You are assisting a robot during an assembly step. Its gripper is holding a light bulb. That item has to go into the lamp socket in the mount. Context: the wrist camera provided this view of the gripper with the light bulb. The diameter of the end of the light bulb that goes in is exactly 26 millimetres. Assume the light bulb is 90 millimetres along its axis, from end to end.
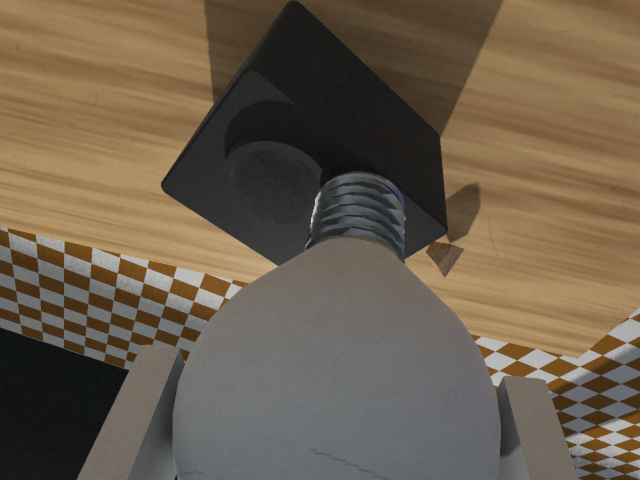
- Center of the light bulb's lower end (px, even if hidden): [360, 205]
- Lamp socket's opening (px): [275, 189]
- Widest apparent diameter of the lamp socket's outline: 93 px
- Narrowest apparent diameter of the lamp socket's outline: 71 px
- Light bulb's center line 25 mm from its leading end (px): [351, 271]
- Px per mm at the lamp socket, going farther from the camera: 2.7

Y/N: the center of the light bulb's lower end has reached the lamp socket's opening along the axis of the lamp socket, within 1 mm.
Yes
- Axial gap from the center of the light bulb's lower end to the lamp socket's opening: 0.5 mm
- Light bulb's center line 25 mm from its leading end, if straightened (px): [351, 269]
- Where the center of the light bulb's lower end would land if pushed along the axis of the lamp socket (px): [360, 203]

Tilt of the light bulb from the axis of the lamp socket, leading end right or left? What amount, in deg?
0°

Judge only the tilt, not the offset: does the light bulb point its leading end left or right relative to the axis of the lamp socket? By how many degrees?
0°

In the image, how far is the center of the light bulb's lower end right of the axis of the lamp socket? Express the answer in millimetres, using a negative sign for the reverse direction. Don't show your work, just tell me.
24.9

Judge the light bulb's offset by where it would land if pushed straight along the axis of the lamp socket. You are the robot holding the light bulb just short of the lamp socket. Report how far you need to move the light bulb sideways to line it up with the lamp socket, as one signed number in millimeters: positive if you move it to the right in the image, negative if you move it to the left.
-24.9 mm

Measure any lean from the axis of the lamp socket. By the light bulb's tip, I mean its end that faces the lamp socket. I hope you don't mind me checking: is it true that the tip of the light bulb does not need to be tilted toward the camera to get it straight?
Yes

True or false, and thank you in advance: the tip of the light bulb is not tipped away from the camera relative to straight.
True
